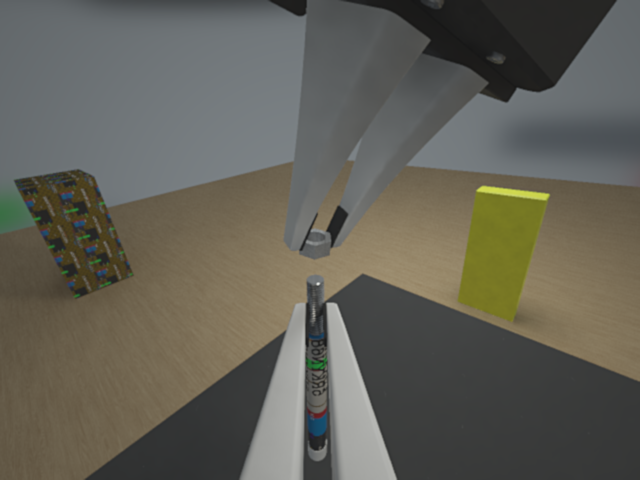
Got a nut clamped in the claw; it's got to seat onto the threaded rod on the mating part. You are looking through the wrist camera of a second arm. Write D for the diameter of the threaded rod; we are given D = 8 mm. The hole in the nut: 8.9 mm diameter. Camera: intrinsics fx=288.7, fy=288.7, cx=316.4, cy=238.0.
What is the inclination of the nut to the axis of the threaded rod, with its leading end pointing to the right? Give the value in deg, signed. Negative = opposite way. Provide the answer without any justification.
-3
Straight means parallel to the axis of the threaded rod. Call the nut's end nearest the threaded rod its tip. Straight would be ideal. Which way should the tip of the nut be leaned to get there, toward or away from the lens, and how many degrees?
Toward the lens, 4°
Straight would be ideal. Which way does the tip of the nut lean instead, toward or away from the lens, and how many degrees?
Away from the lens, 4°
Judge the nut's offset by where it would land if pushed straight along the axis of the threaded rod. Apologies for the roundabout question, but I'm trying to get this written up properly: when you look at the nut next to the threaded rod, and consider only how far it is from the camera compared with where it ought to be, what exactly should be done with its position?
Move it closer to the camera
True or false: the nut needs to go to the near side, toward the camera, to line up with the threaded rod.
True
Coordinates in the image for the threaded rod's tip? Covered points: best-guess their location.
[315, 279]
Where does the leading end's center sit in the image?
[314, 250]
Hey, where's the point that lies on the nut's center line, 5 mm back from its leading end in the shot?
[314, 240]
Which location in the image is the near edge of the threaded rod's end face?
[315, 284]
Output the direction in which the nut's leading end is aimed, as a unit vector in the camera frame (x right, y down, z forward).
[-0.04, 0.87, 0.49]
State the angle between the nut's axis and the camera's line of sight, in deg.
58°
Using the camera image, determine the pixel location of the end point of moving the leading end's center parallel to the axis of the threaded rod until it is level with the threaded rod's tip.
[314, 275]
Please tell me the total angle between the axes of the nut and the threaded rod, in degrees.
5°
